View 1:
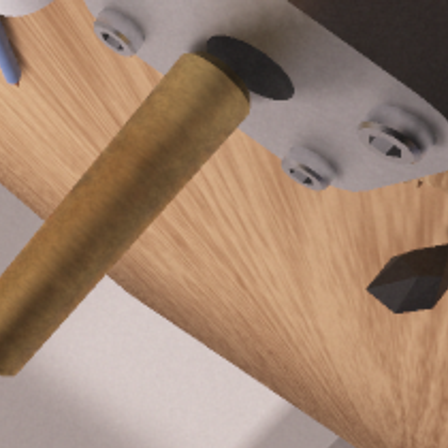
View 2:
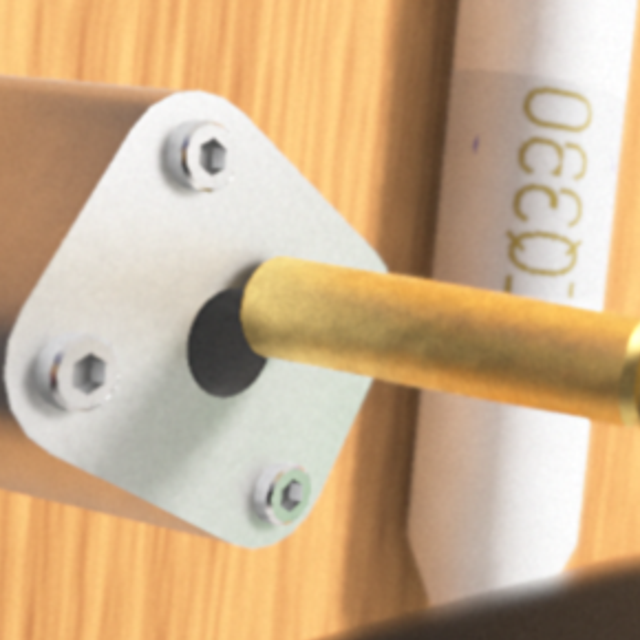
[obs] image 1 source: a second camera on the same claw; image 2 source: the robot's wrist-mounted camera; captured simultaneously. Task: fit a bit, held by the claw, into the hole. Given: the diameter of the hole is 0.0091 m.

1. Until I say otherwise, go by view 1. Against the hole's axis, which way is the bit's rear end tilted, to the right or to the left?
Left
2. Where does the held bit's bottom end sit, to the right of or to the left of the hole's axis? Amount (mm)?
Left, 1.6 mm
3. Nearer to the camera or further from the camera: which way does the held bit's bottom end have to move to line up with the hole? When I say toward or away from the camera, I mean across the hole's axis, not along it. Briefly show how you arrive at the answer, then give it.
View 1: leading end at (221, 77), hole at (249, 68)
View 2: leading end at (269, 305), hole at (231, 343)
Let g be the gap along the axis, d the offset away from view 1's camera, and s the offset to the right in view 1
s ≈ -1.6 mm
In view 1 it looks 1.7 mm out along the axis: 0.95 g + 0.3 d = 1.7
In view 2 it looks -3.7 mm across the axis (down is positive): -0.95 d - 0.31 s = -3.7
Solving: g = 0.4 mm, d = 4.4 mm
So: Nearer
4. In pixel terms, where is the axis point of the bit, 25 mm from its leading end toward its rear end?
(38, 291)
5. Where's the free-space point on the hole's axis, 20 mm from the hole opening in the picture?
(99, 266)
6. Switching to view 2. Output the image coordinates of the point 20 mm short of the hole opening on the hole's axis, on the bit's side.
(441, 378)
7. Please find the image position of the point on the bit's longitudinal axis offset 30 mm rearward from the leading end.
(599, 366)
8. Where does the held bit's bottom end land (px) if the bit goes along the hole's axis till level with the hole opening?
(265, 304)
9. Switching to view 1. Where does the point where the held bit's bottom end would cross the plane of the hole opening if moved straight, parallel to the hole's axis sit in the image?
(224, 73)
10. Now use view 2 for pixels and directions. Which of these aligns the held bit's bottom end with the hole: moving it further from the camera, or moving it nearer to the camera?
Nearer
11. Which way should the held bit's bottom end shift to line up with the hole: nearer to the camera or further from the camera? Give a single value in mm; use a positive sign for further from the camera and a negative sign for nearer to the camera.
-3.0
